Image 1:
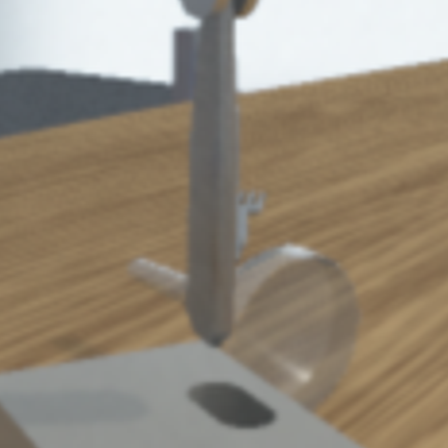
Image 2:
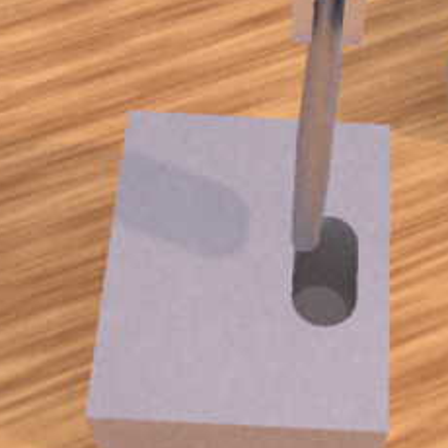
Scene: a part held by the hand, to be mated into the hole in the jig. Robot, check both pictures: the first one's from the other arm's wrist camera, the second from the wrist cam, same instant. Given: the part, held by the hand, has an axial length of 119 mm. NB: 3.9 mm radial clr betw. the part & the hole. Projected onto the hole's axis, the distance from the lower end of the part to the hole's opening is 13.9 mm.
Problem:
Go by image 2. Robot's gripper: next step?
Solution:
Twist the part 6 degrees counterclockwise, as seen from its tail end. Shift the part 4 mm right and 3 mm closer to the camera. Then slide it straight in.
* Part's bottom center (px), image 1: (208, 338)
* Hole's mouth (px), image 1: (230, 404)
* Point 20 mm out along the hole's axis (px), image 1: (234, 312)
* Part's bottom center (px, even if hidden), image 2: (308, 221)
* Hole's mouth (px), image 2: (325, 269)
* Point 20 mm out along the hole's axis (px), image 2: (330, 224)
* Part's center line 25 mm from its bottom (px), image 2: (314, 155)
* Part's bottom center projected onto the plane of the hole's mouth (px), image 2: (306, 253)
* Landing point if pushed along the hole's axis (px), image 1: (206, 401)

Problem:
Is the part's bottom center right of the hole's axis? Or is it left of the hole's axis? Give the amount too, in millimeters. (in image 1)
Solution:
5 mm left

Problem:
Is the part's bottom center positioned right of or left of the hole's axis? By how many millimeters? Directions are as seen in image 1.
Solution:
5 mm left
